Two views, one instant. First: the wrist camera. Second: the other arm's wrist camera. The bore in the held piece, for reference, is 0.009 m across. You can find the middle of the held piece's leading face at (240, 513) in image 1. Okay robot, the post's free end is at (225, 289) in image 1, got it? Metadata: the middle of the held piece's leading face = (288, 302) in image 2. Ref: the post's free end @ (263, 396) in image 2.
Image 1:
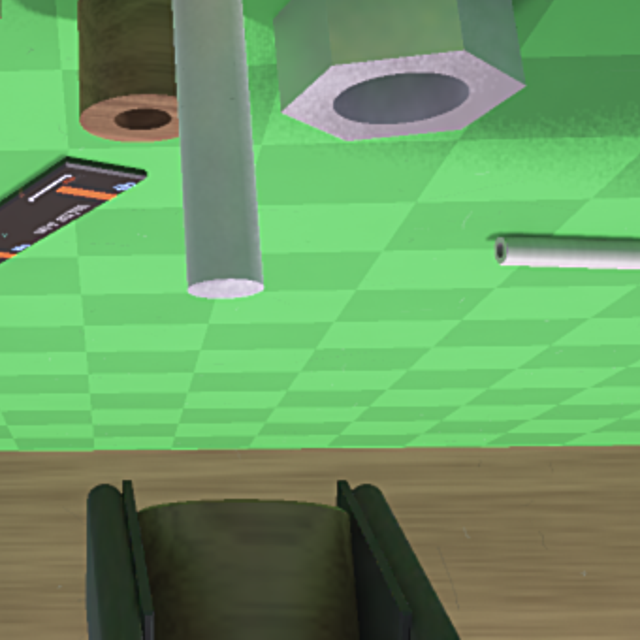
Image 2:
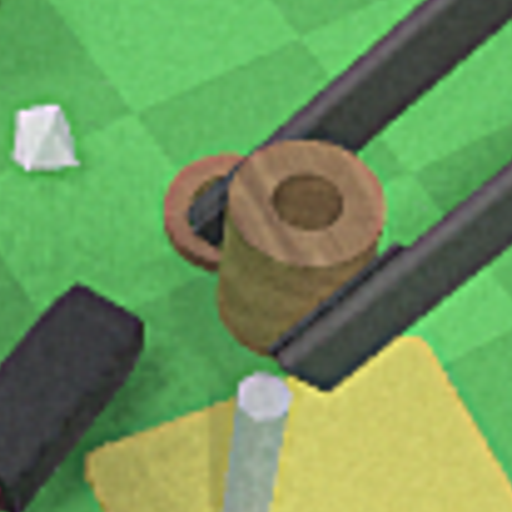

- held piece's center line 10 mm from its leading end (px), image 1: (246, 629)
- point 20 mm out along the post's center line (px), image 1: (238, 493)
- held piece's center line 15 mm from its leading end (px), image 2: (302, 230)
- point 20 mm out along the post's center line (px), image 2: (276, 317)
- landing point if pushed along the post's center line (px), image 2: (274, 390)
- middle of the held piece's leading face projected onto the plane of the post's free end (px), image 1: (226, 284)
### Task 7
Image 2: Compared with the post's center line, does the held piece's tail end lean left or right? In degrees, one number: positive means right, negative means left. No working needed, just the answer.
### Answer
1
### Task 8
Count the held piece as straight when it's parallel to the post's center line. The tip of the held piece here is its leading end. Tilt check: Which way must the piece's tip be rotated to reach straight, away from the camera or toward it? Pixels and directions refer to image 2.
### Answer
The tip must be rotated 2° away from the camera.
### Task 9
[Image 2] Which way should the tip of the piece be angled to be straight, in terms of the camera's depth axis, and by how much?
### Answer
Away from the camera, 2°
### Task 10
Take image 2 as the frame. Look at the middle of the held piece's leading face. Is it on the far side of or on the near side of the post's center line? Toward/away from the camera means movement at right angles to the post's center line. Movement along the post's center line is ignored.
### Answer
far side
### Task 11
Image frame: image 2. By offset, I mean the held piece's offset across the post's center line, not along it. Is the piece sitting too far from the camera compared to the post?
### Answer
Yes
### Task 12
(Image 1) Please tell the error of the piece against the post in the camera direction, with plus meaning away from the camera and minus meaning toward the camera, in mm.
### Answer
-1.9 mm
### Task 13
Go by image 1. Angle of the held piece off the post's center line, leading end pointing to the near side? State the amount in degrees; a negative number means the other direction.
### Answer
-2
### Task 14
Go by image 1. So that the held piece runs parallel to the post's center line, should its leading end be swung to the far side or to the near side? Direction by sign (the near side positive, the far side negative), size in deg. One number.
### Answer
2
